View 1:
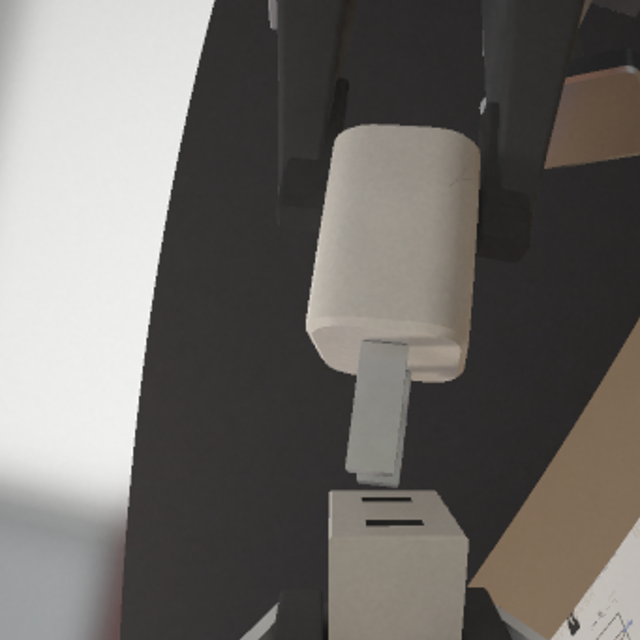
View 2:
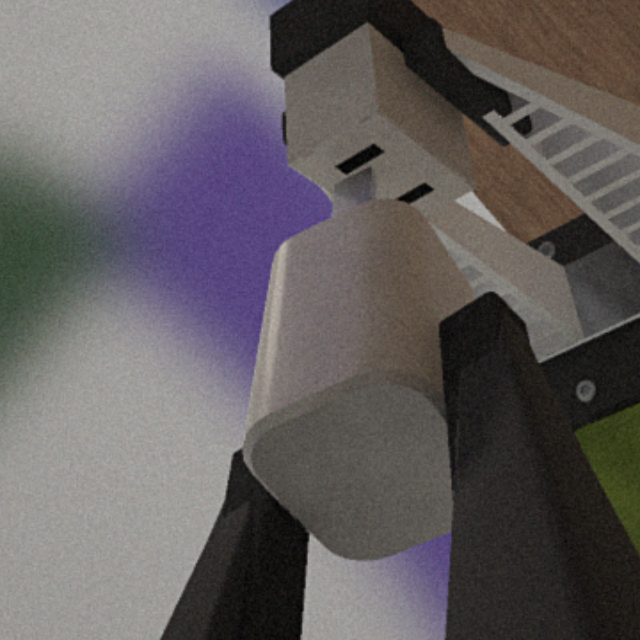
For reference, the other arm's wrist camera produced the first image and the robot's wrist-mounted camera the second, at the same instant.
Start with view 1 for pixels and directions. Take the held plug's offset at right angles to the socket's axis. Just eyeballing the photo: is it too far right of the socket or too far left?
It's too far left.
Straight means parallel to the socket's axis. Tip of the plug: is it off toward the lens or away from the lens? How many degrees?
Toward the lens, 18°
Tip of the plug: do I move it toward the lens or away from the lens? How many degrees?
Away from the lens, 18°
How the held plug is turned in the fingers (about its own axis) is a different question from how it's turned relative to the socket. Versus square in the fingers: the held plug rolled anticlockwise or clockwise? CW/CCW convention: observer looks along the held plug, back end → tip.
Clockwise
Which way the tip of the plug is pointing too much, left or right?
It points too much to the left.
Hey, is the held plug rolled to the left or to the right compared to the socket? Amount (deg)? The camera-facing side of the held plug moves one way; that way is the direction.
Left, 10 deg
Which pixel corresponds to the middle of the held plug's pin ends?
(373, 480)
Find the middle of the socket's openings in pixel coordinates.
(390, 510)
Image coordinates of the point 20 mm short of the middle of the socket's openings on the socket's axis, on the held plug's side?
(392, 367)
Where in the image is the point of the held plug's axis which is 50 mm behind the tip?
(408, 170)
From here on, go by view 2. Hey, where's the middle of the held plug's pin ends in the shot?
(376, 208)
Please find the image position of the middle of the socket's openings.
(386, 178)
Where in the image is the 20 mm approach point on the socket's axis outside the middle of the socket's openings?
(400, 289)
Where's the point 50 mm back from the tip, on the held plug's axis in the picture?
(375, 475)
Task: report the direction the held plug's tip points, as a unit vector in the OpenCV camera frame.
[-0.06, -0.48, 0.87]
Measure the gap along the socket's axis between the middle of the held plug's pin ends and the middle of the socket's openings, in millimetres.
4.4 mm
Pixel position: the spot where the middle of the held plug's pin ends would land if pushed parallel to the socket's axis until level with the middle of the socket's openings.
(374, 186)
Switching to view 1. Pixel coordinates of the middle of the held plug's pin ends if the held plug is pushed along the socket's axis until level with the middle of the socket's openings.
(373, 510)
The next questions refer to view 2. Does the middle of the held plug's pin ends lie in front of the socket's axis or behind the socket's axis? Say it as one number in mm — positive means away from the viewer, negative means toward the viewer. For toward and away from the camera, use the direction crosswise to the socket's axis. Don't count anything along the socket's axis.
1.4
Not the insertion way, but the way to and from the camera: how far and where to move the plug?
1.4 mm closer to the camera
